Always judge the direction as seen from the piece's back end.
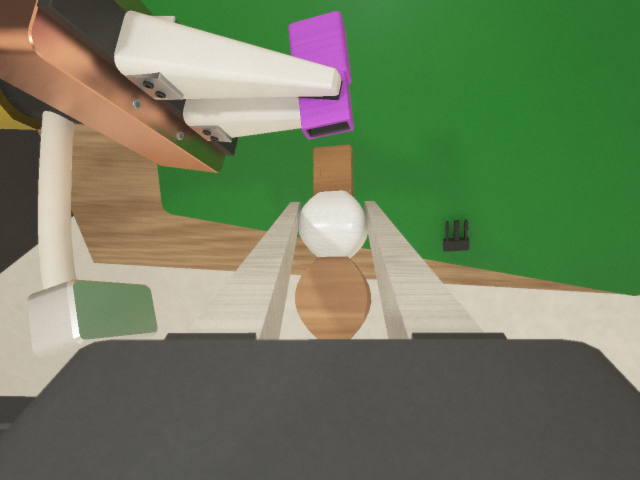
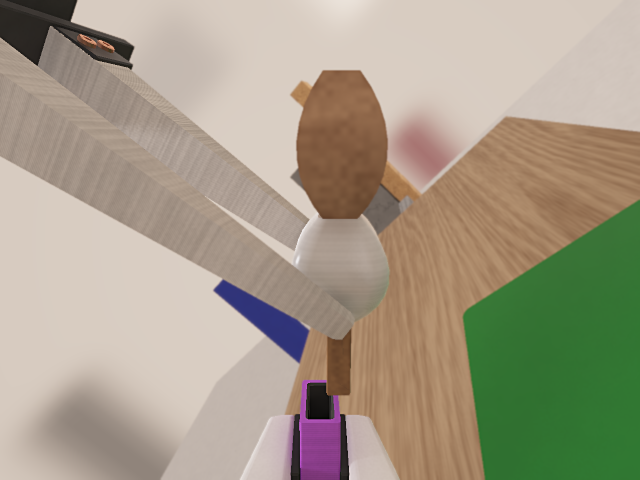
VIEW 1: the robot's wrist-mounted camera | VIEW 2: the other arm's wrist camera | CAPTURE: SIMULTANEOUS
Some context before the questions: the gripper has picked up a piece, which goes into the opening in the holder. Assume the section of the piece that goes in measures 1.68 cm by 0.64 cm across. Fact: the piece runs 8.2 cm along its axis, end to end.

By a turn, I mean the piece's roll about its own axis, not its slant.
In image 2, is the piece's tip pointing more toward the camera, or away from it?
Away
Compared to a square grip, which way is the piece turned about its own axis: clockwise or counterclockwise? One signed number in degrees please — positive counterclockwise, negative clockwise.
10
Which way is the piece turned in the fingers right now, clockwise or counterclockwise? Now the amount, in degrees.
10 degrees counterclockwise
